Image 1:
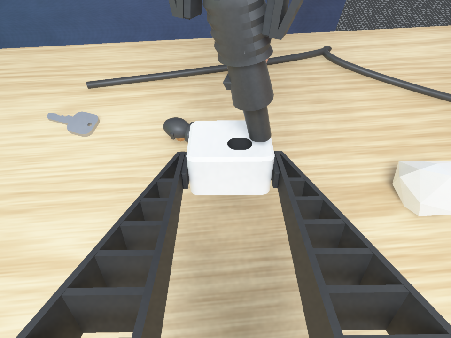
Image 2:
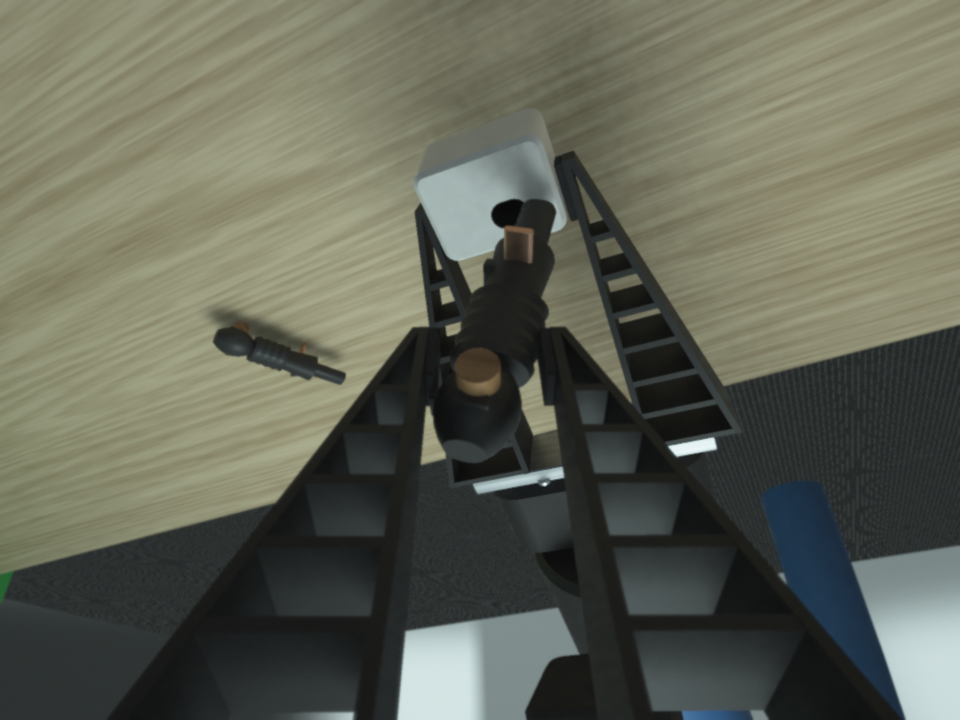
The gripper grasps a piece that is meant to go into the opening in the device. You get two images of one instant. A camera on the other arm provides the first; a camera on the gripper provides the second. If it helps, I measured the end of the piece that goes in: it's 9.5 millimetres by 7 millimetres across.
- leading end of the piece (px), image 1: (260, 136)
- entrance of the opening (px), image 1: (239, 143)
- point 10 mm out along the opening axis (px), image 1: (240, 124)
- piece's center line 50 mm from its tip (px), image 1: (237, 15)
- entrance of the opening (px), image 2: (510, 214)
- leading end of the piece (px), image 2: (539, 209)
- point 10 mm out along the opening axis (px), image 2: (508, 231)
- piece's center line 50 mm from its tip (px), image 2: (496, 345)
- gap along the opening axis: 3.7 mm
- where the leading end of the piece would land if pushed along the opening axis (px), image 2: (539, 203)
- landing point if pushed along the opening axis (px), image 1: (259, 143)
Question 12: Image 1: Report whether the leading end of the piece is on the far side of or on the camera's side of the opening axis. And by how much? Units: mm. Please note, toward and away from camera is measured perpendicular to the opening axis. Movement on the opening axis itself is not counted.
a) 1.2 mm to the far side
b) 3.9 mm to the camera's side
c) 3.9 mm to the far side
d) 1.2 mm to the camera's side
a
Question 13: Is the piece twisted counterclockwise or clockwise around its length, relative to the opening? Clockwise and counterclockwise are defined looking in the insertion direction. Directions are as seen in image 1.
clockwise
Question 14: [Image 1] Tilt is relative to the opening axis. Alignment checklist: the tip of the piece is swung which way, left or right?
right
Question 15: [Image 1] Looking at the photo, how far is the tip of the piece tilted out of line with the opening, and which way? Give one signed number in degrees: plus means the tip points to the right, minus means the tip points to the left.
12.1°
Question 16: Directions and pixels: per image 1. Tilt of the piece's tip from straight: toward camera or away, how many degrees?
Away, 7.4°
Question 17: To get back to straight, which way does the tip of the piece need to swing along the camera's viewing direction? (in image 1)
Toward the camera
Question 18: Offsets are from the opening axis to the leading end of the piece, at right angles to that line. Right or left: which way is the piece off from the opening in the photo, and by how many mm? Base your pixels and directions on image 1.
Right, 8.5 mm
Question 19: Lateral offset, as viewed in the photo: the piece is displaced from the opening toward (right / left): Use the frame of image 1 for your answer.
Right
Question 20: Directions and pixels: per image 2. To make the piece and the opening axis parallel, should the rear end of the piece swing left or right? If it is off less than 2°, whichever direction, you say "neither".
right
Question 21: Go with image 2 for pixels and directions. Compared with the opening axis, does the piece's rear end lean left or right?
left
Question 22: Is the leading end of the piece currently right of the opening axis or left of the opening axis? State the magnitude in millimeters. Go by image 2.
right, 7.9 mm
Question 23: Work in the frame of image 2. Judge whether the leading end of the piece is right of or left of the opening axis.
right
